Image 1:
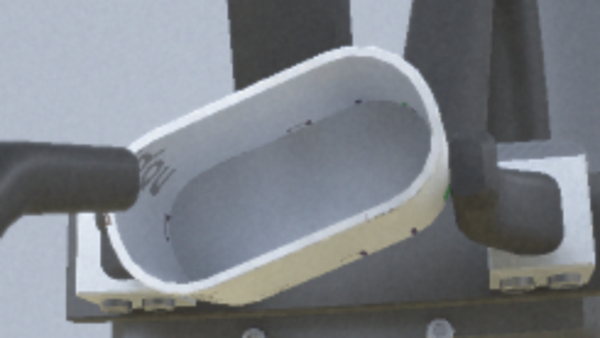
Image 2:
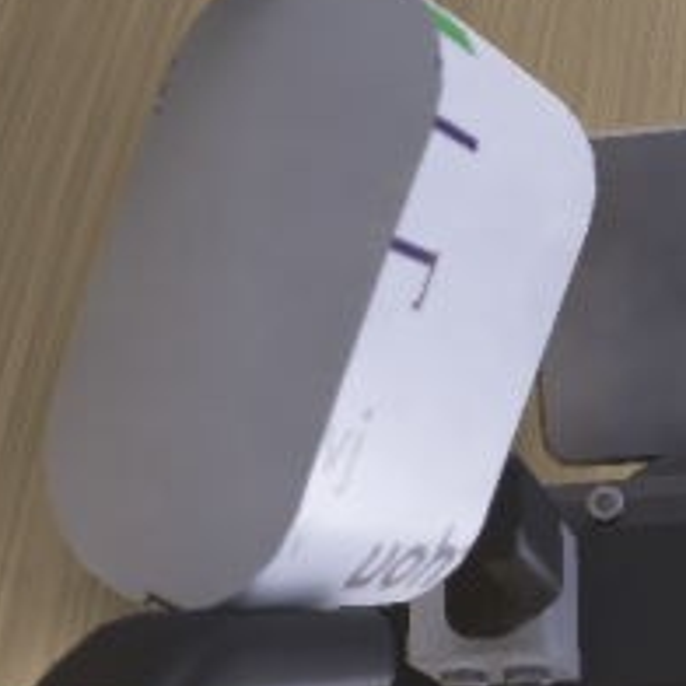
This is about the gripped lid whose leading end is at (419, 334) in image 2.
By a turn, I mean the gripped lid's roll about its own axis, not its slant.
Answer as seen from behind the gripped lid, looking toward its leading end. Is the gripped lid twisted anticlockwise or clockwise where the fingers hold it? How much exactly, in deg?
20 deg clockwise

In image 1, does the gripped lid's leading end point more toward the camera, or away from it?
toward

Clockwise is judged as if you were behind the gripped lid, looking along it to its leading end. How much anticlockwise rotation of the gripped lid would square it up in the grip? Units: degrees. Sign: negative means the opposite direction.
20
